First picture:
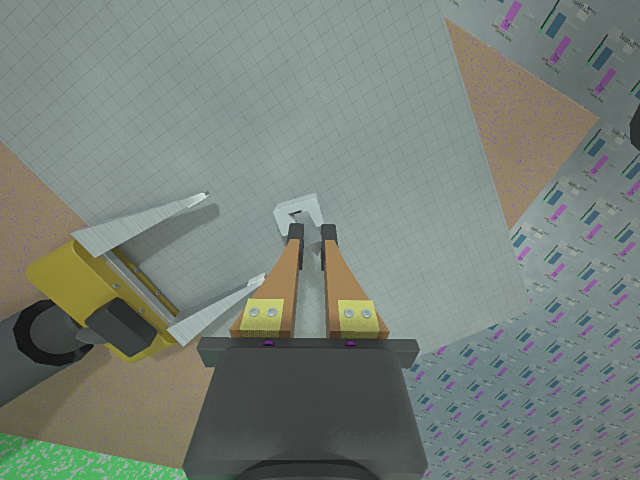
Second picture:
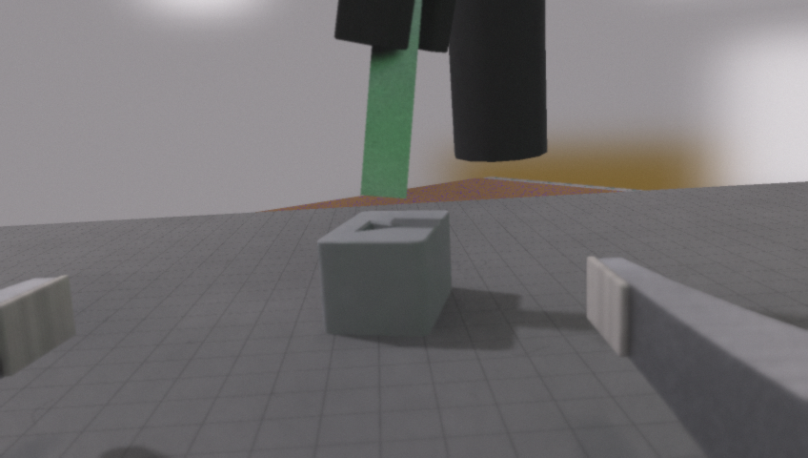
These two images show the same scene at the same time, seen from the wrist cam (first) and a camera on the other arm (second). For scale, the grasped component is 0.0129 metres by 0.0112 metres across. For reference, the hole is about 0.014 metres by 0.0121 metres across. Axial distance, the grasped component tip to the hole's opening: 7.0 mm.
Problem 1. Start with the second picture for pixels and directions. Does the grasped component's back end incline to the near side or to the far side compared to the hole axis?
far side
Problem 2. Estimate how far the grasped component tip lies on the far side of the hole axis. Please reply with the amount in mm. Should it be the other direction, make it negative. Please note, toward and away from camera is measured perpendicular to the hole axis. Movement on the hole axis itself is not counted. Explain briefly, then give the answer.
The second picture: tip at (380, 196), hole at (378, 225)
The first picture: tip at (301, 216), hole at (296, 216)
Let g be the gap along the axis, d the offset away from the second picture's camera, and s the offset to the right in the second picture
s ≈ 1.0 mm
In the second picture it looks 8.0 mm out along the axis: 0.98 g + 0.19 d = 8.0
In the first picture it looks -1.3 mm out along the axis: 0.3 g - 0.68 d + 0.67 s = -1.3
Solving: g = 7.0 mm, d = 6.0 mm
Answer: 6.0
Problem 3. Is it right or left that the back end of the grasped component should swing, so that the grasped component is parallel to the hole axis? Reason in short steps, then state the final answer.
Tip at (380, 196)
30 mm back along its center line: (389, 88)
If it were straight, that would be at (374, 86)
The difference has a component of 14.6 px right
At about 3.66 px/mm, that's 14.6 / 3.66 = 4.0 mm
Its back end leans asin(4.0 / 30) = 8° that way, so its tip points left
Answer: left
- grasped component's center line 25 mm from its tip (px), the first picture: (306, 226)
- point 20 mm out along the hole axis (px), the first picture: (294, 223)
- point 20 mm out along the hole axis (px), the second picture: (374, 151)
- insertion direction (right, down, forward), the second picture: [0.05, 0.98, 0.19]
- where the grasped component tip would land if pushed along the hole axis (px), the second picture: (382, 221)
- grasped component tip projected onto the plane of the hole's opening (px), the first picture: (302, 214)
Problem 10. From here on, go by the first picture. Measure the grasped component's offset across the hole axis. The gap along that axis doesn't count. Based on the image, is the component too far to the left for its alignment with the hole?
No
